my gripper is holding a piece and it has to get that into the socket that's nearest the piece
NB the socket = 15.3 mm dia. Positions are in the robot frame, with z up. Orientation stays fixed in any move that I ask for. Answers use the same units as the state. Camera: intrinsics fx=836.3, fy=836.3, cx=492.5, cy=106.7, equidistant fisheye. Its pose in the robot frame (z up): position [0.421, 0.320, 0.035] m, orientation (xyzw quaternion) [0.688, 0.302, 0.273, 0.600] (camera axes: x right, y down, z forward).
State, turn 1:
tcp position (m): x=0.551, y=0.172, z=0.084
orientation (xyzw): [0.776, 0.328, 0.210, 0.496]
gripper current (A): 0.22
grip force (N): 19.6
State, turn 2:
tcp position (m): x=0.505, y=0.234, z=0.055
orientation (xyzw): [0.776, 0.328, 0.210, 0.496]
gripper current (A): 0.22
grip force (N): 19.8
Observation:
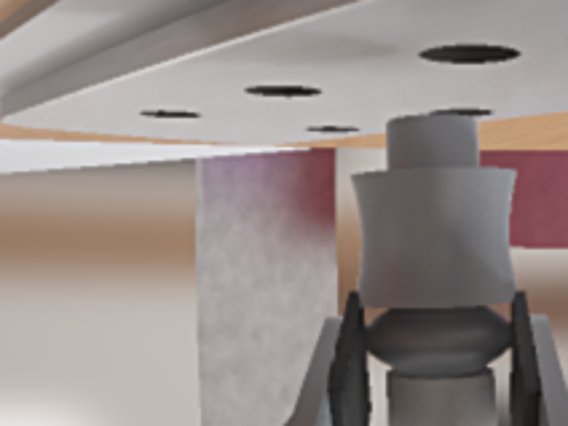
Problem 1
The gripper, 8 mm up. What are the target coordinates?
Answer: x=0.505, y=0.234, z=0.063
